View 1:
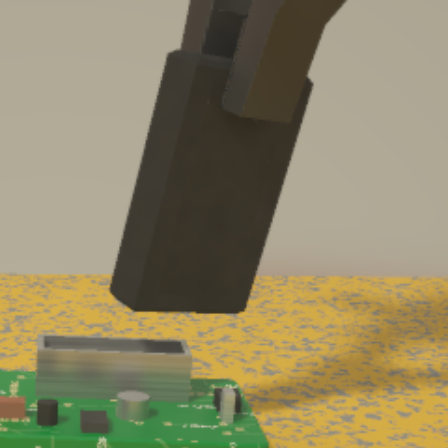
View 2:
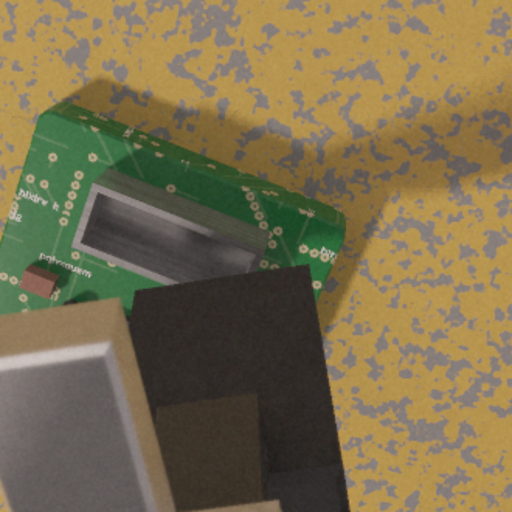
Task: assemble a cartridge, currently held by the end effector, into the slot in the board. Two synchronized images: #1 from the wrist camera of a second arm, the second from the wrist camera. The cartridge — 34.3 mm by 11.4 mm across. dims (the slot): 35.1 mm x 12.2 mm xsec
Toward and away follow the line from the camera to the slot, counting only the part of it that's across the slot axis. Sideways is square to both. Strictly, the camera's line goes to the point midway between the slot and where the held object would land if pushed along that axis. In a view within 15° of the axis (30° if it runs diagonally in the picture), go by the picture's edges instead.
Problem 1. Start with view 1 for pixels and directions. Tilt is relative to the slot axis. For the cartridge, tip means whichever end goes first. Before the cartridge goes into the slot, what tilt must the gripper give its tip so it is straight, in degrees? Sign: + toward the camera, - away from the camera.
+4°
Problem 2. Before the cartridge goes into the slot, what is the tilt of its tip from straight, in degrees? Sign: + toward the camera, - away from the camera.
-4°
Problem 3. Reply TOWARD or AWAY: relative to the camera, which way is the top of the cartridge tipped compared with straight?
TOWARD
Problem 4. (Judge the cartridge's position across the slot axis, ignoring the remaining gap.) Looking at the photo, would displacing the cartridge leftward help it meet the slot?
Yes
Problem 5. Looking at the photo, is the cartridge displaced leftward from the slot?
No
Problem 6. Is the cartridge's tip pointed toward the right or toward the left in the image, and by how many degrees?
Toward the left, 10°
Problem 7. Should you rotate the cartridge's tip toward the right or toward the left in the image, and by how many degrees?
Toward the right, 10°
